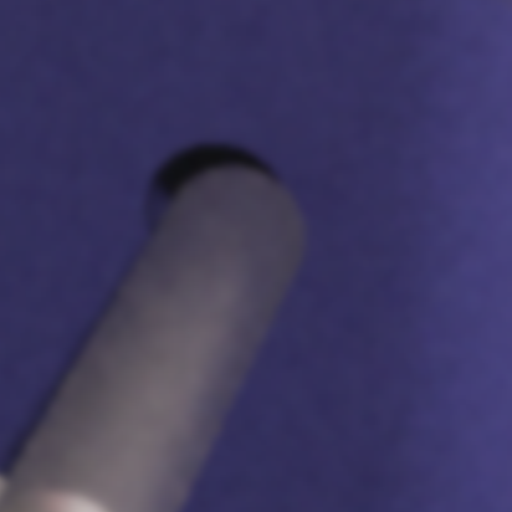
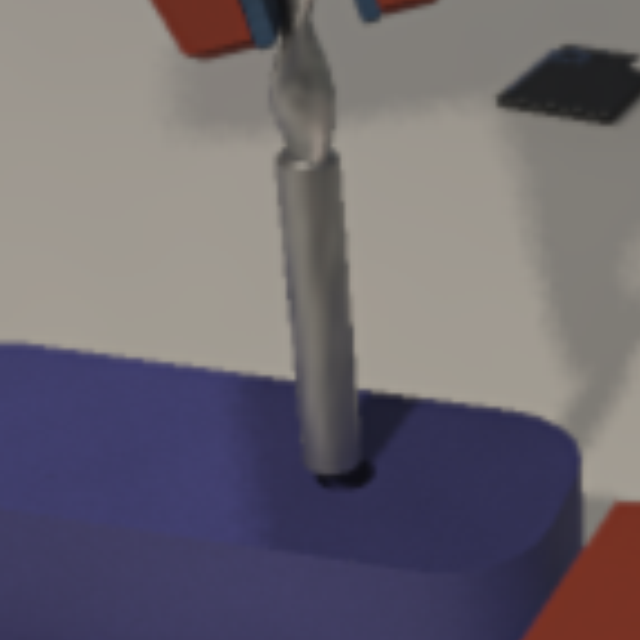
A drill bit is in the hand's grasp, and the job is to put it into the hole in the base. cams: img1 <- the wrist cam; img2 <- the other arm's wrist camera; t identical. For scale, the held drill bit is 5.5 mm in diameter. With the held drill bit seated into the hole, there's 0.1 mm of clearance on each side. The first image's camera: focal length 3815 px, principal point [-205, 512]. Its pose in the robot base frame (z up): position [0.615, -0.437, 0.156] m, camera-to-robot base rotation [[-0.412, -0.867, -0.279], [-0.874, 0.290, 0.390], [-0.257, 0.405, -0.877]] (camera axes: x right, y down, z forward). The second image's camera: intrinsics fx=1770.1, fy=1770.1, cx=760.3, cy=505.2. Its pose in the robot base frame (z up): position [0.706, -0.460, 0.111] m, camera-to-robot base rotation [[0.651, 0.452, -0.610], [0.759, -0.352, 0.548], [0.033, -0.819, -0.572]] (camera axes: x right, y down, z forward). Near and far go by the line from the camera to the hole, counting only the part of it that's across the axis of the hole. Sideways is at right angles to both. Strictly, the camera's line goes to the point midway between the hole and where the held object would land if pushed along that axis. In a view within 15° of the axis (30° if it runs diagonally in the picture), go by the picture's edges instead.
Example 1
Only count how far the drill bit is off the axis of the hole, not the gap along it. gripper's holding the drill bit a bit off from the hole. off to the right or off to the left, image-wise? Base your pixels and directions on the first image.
to the right

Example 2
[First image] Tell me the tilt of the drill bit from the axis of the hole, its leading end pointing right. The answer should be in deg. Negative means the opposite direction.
1

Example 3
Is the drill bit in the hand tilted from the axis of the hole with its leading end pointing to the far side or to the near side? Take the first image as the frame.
Near side

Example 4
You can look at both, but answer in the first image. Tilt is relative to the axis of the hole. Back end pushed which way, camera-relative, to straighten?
Toward the camera.

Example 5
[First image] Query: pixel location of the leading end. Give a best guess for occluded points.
[238, 228]

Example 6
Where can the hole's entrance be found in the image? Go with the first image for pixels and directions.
[216, 211]

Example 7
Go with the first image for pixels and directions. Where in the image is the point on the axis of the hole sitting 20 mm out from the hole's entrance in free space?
[122, 406]

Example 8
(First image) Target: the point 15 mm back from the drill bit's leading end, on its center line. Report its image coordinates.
[157, 378]

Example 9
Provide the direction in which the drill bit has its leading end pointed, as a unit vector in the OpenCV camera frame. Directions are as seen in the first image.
[0.29, -0.42, 0.86]

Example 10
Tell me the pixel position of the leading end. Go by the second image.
[332, 463]

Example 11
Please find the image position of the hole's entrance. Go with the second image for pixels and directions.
[345, 473]

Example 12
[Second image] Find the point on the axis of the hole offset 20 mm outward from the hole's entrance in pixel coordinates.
[323, 286]

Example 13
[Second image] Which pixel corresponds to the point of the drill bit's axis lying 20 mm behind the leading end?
[316, 271]

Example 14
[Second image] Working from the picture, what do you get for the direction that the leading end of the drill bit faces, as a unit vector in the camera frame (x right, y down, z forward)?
[-0.06, 0.83, 0.55]

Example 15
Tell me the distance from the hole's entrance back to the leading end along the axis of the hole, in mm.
1

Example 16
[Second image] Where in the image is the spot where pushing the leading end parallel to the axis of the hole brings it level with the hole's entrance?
[334, 474]

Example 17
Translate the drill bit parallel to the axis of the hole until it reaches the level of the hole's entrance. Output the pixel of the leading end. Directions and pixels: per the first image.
[243, 218]

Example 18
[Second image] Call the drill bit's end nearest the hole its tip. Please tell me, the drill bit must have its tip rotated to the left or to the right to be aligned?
To the right.
